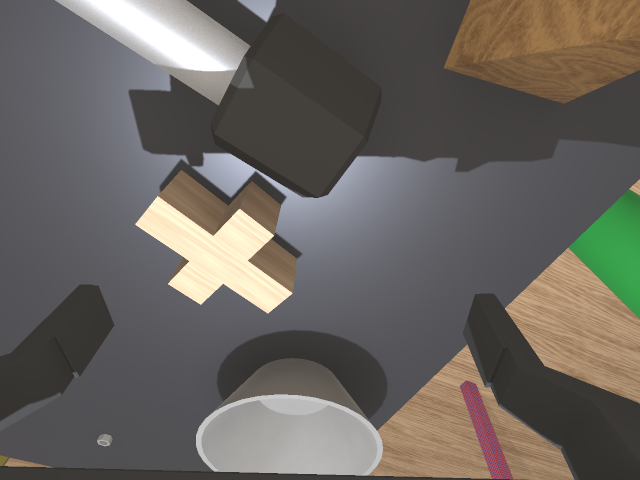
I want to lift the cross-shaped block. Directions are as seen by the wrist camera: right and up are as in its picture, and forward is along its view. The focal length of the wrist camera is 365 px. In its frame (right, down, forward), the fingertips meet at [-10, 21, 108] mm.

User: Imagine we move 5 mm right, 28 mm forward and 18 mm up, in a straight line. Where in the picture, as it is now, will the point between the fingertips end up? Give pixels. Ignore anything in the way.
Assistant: [308, 246]

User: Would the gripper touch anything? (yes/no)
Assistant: no
